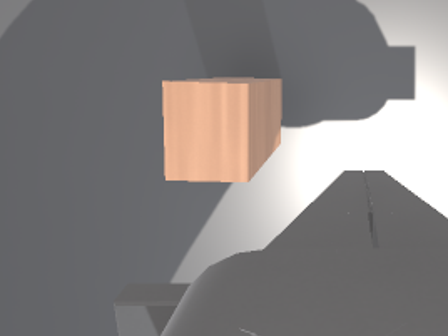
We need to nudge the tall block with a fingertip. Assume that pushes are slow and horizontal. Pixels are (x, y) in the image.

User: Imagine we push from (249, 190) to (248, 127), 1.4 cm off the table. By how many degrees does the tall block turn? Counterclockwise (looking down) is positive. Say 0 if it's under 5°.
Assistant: 0
